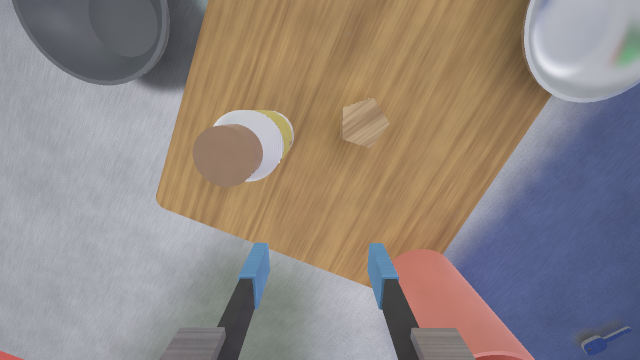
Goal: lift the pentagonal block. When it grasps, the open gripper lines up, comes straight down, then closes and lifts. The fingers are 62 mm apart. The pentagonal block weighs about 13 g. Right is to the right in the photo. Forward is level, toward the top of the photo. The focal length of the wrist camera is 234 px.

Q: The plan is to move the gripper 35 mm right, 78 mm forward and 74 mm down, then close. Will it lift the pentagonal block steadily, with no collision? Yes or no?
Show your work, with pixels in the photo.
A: Open fingertips: (323, 123) and (397, 124)
Their height above the table: 7 mm
Way in: clear.
The fingers overlap it by 14 mm from their tips.
Width at the pads: 36 mm
Once gripped, the pads press on it head-on.
Weight: about 13 g
Center of mass: (361, 123), 1 mm horizontally from the middle of where it's gripped
The pads can hold that.
Answer: Yes

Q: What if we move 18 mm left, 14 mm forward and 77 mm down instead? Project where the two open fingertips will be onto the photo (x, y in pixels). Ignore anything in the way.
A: (266, 194) and (333, 194)

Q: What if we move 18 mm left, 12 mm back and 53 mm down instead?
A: (261, 232) and (333, 232)
